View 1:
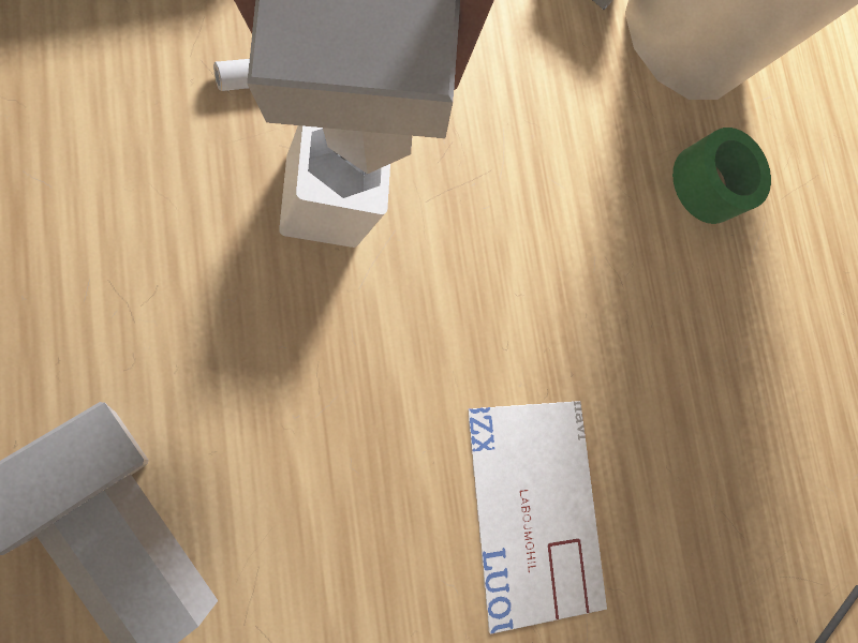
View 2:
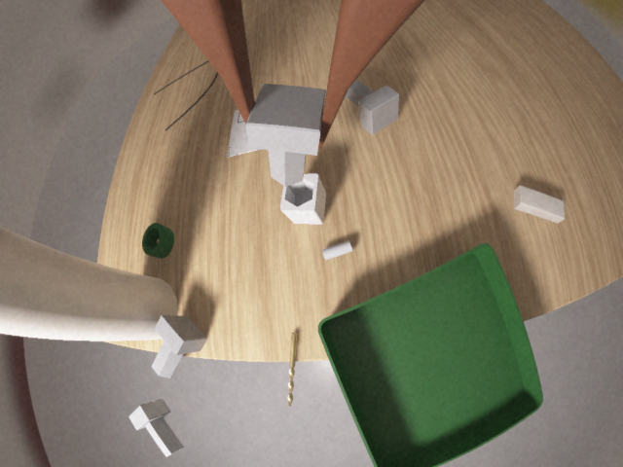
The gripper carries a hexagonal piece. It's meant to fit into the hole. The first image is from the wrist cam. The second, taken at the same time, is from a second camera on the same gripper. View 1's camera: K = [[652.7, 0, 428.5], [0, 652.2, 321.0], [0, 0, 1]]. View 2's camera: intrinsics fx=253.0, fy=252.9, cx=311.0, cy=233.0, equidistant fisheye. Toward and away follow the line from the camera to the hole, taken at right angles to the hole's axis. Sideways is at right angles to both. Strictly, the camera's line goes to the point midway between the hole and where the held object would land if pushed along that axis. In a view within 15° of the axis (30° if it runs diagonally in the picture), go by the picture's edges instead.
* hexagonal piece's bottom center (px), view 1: [371, 127]
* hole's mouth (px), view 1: [346, 159]
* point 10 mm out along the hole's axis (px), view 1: [353, 146]
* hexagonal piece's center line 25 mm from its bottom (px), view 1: [368, 91]
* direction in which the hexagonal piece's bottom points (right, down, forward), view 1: [-0.05, 0.09, 0.99]
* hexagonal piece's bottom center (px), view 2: [288, 171]
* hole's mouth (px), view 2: [299, 191]
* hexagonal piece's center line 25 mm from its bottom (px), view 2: [288, 151]
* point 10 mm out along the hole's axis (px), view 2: [295, 186]
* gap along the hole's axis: 30.4 mm
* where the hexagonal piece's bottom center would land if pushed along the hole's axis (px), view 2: [299, 188]
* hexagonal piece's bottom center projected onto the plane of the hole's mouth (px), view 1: [347, 168]

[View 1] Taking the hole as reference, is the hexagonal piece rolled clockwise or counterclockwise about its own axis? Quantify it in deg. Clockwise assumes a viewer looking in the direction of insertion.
0.0°

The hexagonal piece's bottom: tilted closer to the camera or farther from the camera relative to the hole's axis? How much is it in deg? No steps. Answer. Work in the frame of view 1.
14.2° farther

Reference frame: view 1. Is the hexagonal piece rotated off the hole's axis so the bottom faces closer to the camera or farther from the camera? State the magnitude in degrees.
14.2° farther

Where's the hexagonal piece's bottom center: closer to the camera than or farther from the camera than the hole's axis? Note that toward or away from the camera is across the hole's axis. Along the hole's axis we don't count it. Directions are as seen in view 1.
closer

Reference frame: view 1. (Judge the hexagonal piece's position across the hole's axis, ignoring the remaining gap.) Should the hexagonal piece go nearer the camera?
No

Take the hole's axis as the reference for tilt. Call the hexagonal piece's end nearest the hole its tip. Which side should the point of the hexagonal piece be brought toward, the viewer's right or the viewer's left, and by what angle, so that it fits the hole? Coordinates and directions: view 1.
The viewer's left, 13.1°

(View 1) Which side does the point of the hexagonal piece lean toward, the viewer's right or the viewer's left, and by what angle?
The viewer's right, 13.1°

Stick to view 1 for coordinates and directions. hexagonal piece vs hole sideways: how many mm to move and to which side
1.9 mm, left

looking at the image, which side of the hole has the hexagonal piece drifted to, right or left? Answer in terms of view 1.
right
